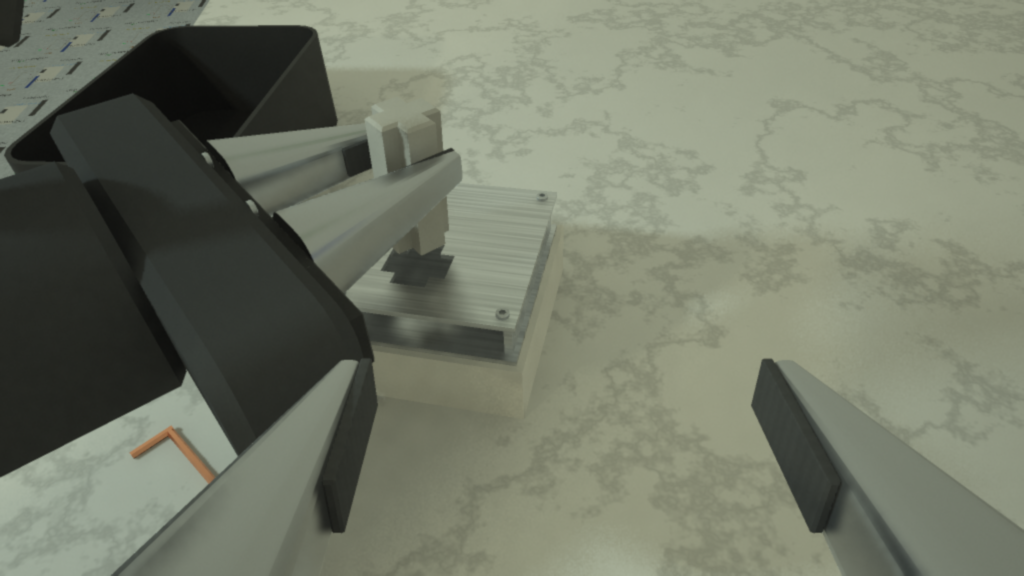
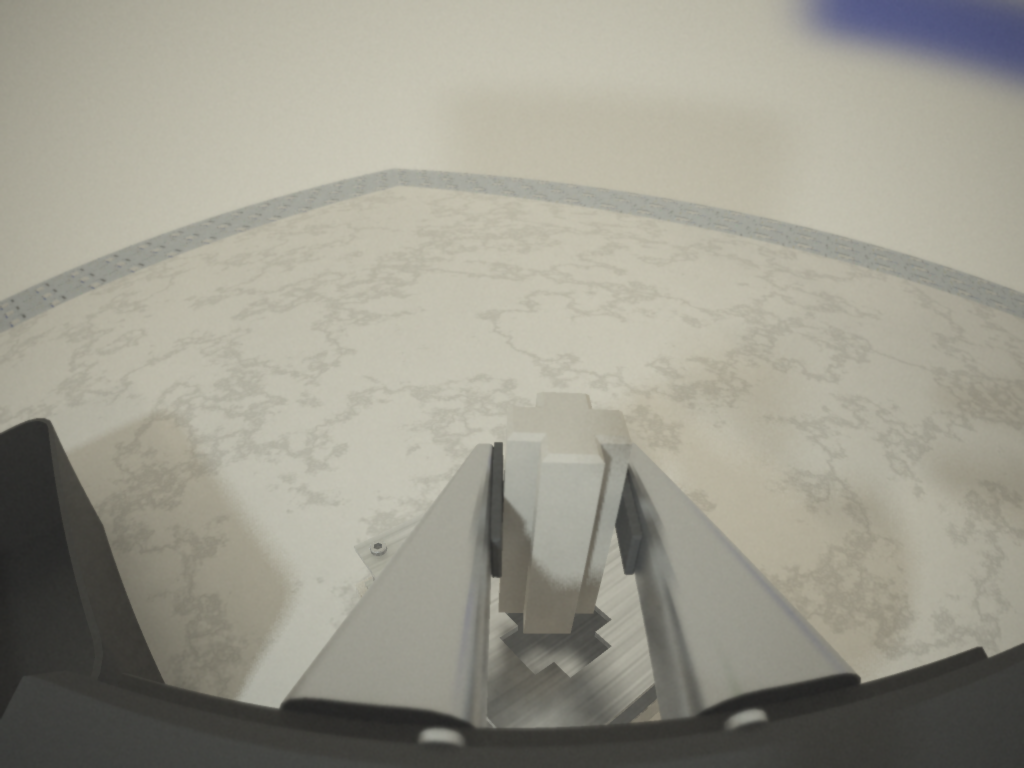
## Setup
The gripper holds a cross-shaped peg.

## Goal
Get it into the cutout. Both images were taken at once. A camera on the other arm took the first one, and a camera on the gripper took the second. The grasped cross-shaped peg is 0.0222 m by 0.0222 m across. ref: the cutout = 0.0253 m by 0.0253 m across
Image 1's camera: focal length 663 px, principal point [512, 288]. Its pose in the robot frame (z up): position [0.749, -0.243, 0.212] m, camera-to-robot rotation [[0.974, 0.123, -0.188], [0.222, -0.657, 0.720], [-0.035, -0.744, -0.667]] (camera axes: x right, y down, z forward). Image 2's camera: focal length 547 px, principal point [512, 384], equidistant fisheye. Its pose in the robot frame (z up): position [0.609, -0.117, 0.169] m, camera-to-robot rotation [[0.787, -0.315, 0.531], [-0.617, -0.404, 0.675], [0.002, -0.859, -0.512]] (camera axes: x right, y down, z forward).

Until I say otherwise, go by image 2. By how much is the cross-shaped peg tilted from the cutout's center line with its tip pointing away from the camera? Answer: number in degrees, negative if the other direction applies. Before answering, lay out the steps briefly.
If it were straight, the cross-shaped peg would be seen about 37° from end-on
It's seen about 38° from end-on
Its upper end leans 38 - 37 = 1° away from the camera, so its tip points toward the camera
Final answer: -1
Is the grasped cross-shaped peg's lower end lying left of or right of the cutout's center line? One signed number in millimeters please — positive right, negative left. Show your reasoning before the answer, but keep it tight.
Tip at [544, 598], cutout at [556, 629]
Gap along the axis ≈ 9.1 mm
Pushed straight in, it lands at [543, 619]
Its miss has a component of 14.5 px left
Scale that way ≈ 3.99 px/mm
Offset = 14.5 / 3.99 = 3.6 mm
Final answer: -3.6
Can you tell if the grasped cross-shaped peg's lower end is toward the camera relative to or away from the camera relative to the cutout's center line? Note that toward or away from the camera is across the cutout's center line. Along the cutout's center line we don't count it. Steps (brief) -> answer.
Image 2: tip at [544, 598], cutout at [556, 629]
Image 1: tip at [417, 237], cutout at [417, 263]
Let g be the gap along the axis, d the offset away from image 2's camera, and s the offset to the right in image 2
s ≈ -3.6 mm
In image 2 it looks 7.2 mm out along the axis: 0.55 g + 0.83 d + 0.02 s = 7.2
In image 1 it looks 9.8 mm out along the axis: 0.78 g + 0.21 d - 0.59 s = 9.8
Solving: g = 9.1 mm, d = 2.7 mm
Final answer: Away
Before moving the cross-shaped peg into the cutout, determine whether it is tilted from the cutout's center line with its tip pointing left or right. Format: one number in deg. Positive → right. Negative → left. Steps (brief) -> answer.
Tip at [544, 598]
50 mm back along its center line: [567, 428]
If it were straight, that would be at [555, 431]
The difference has a component of 11.4 px right
At about 5.48 px/mm, that's 11.4 / 5.48 = 2.1 mm
Its upper end leans asin(2.1 / 50) = 2° that way, so its tip points left
Final answer: -2
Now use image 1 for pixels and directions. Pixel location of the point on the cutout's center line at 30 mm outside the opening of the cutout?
[406, 197]
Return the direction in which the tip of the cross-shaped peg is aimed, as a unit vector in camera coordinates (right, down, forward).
[-0.01, 0.73, 0.68]
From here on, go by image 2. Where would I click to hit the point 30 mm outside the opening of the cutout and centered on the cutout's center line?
[565, 551]
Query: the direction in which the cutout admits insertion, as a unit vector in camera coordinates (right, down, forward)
[0.00, 0.86, 0.51]
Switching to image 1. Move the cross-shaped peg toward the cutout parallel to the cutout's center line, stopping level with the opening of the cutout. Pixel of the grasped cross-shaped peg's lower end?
[420, 255]
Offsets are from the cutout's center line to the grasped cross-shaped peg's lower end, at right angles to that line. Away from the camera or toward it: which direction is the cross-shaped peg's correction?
Toward the camera.
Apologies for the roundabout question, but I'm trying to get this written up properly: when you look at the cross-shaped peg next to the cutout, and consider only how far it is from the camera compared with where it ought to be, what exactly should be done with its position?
Move it closer to the camera
